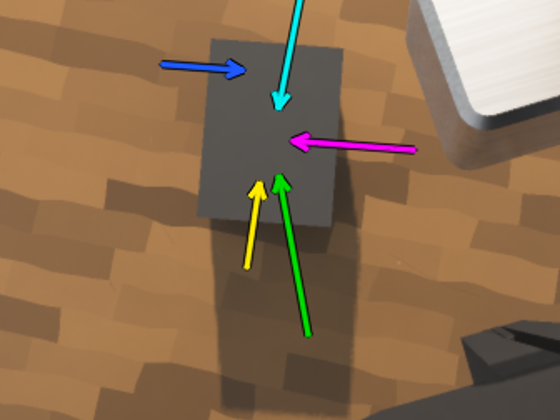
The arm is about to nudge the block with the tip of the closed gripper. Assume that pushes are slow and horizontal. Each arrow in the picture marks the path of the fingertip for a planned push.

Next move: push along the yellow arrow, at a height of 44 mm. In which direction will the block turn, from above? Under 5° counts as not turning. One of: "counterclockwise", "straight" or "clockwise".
straight
